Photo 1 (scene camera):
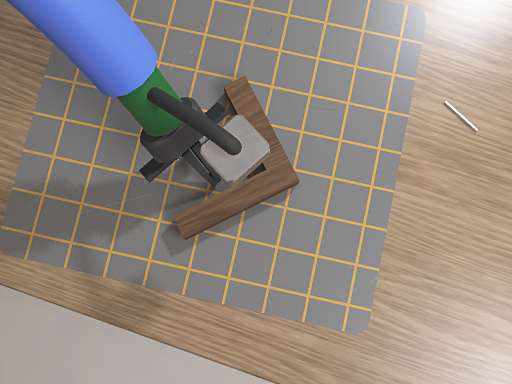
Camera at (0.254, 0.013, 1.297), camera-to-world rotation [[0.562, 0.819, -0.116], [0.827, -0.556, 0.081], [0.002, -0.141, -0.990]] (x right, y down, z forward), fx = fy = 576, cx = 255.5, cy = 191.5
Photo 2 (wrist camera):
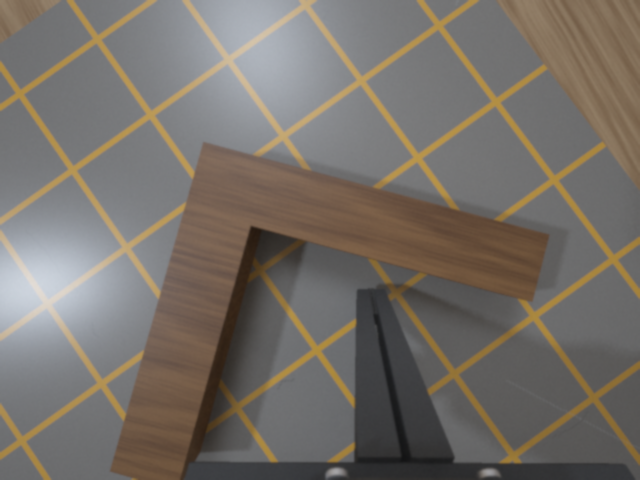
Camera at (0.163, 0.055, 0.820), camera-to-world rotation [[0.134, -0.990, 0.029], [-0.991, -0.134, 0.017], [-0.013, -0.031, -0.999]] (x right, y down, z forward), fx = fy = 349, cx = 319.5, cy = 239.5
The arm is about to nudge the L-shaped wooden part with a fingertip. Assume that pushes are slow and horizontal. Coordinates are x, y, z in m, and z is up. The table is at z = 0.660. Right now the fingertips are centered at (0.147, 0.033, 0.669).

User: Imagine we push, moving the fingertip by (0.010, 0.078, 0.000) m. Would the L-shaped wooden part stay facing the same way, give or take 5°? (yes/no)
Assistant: yes
